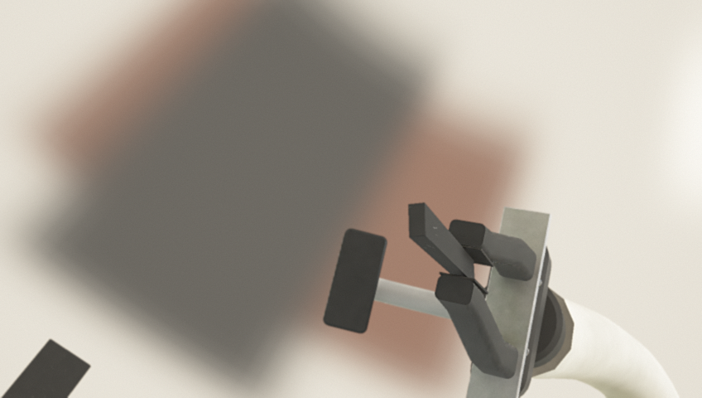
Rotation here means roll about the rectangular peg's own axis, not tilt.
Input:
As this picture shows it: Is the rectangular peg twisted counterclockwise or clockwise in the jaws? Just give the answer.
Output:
Counterclockwise
